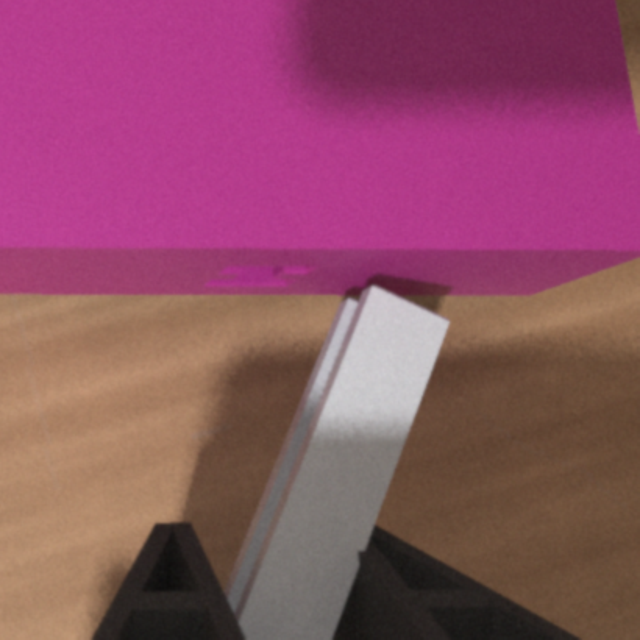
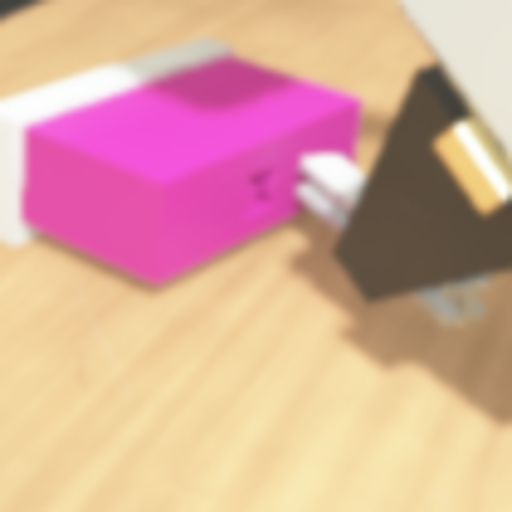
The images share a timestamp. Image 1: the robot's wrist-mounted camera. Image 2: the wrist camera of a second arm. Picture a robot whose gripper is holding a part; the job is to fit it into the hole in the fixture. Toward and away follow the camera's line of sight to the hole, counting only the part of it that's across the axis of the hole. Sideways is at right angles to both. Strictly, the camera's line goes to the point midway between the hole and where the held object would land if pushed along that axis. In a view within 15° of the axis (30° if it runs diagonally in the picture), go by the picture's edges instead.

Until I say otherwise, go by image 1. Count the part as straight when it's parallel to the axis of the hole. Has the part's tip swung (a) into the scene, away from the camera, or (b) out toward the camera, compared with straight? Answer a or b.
a
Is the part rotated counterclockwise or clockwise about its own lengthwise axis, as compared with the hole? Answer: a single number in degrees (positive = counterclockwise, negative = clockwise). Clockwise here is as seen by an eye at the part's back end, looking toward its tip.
1
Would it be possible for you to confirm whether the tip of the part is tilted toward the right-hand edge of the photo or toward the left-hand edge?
It is tilted toward the right-hand edge.
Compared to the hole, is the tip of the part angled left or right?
Right.
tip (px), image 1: (393, 309)
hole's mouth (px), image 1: (258, 276)
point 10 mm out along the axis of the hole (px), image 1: (265, 361)
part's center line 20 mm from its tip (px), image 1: (332, 466)
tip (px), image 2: (316, 174)
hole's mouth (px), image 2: (263, 191)
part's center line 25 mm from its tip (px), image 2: (371, 220)
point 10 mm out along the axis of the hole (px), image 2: (299, 205)
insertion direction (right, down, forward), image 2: [-0.79, -0.38, 0.47]
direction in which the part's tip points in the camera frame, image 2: [-0.44, -0.51, 0.74]
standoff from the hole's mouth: 0.41 cm
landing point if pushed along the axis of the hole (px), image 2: (302, 168)
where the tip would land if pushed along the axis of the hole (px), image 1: (390, 275)
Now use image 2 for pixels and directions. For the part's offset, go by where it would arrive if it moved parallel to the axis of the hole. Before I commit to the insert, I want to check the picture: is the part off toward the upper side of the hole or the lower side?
It's off toward the upper side in the picture.
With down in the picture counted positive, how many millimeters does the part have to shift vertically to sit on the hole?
8.1 mm
